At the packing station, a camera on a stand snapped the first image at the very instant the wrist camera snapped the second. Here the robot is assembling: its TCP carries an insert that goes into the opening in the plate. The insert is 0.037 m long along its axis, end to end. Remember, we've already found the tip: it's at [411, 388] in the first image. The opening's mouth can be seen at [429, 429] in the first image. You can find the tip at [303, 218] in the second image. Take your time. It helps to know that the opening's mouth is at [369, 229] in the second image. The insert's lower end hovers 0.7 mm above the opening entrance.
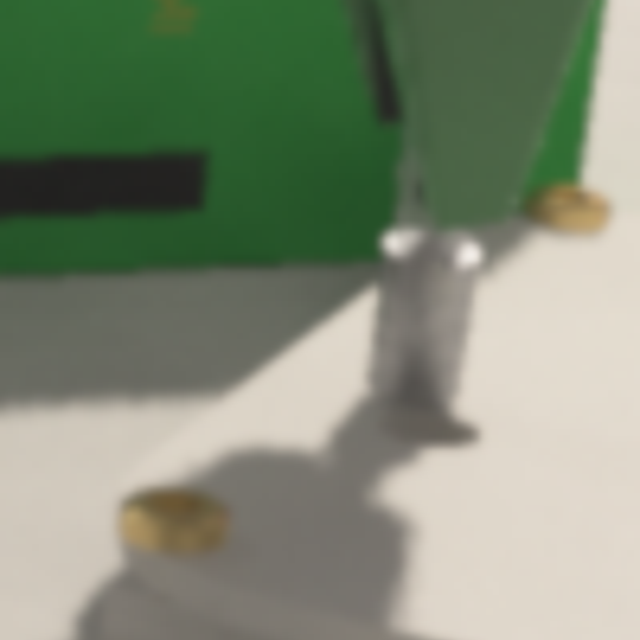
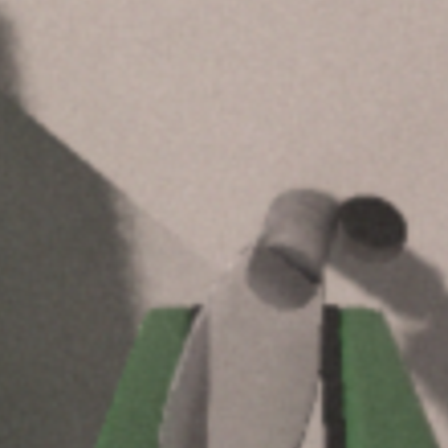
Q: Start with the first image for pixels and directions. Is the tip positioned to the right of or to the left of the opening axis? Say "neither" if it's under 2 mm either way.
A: neither
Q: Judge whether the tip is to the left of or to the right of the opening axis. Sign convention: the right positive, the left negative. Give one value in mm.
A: -1
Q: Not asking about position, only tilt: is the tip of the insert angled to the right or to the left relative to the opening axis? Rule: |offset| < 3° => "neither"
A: neither
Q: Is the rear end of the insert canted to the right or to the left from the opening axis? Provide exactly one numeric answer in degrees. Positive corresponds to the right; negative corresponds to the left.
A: 1
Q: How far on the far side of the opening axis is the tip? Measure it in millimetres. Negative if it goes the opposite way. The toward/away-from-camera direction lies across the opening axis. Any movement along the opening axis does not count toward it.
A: 5
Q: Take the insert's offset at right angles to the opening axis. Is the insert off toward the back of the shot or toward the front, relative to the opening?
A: Toward the back
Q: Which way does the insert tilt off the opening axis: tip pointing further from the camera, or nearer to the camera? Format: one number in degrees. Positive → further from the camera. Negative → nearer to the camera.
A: 3
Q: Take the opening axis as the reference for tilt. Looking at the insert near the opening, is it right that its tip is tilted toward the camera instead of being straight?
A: No
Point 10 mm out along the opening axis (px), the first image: [452, 253]
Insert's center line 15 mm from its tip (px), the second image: [264, 331]
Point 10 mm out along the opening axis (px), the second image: [340, 302]
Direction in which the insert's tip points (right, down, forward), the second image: [0.18, -0.40, 0.90]
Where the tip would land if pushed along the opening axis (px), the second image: [305, 213]
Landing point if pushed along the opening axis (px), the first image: [410, 399]
